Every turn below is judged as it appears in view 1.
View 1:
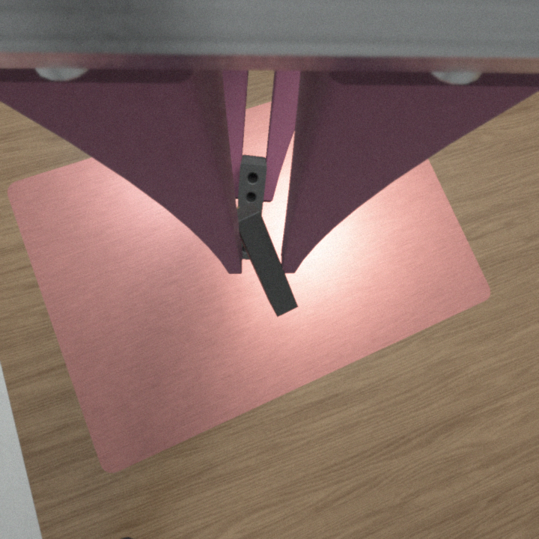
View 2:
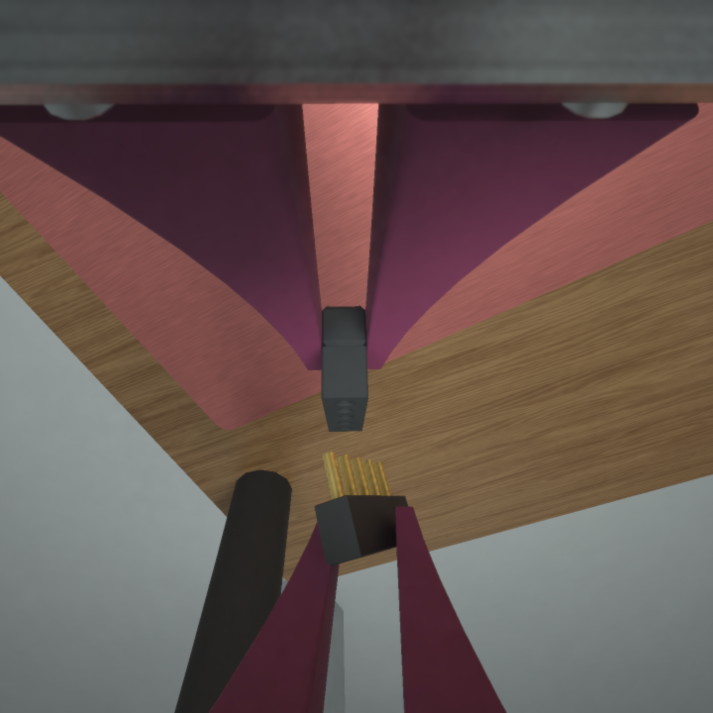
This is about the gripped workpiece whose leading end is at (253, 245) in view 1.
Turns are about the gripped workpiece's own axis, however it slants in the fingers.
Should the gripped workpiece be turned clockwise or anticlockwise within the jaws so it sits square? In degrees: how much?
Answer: 22 deg clockwise
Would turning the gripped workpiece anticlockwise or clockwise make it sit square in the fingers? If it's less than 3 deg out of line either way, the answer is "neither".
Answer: clockwise
